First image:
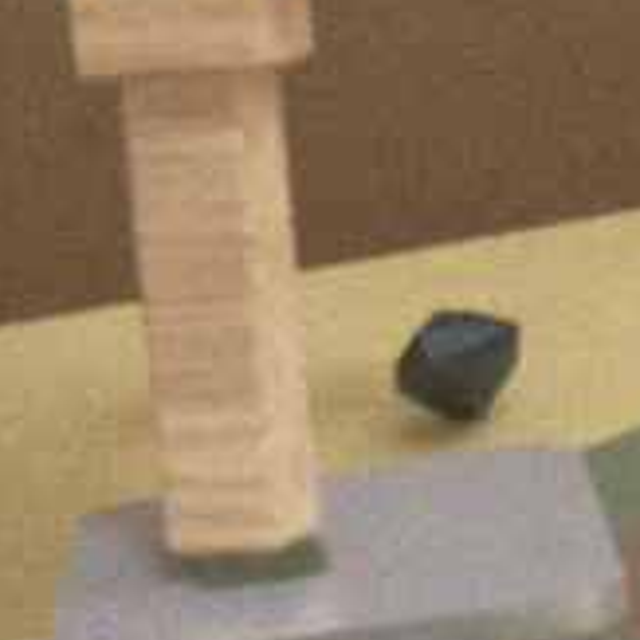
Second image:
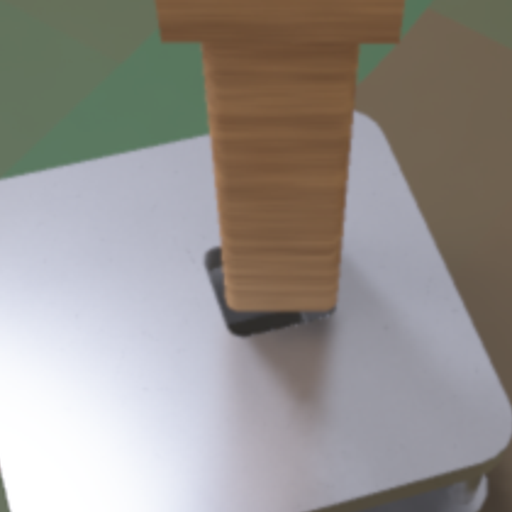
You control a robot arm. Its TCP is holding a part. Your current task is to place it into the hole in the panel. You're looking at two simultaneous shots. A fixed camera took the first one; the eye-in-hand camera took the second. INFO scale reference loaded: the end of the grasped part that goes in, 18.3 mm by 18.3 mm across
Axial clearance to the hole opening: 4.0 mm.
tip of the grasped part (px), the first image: [244, 539]
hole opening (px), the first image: [262, 563]
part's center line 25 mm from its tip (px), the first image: [227, 369]
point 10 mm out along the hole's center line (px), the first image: [251, 498]
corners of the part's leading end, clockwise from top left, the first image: [171, 553], [210, 528], [314, 525], [279, 550]
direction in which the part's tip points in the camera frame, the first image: [0.08, 0.97, 0.22]
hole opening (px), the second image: [269, 281]
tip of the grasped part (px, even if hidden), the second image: [281, 265]
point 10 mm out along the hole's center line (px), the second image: [270, 245]
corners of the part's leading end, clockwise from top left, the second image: [233, 223], [329, 223], [331, 308], [232, 308]
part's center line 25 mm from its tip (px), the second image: [281, 177]
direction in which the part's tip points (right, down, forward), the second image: [-0.01, 0.35, 0.94]
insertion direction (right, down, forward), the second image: [-0.04, 0.45, 0.89]
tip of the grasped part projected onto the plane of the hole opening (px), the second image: [281, 279]
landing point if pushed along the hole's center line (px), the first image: [248, 565]
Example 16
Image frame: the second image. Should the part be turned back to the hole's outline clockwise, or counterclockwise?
counterclockwise
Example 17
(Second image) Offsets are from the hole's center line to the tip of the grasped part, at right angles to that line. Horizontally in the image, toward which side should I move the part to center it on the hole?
The left.
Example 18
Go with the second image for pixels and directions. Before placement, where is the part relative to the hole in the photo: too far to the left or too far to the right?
It's too far to the right.
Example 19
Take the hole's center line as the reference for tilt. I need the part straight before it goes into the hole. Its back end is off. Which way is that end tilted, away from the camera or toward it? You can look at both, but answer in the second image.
Toward the camera.
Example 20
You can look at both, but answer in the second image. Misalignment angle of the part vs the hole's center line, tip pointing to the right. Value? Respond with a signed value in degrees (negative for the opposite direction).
1
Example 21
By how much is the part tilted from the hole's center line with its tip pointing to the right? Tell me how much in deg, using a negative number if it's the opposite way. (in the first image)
-4
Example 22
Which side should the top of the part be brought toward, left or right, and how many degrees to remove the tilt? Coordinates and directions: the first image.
Left, 4°
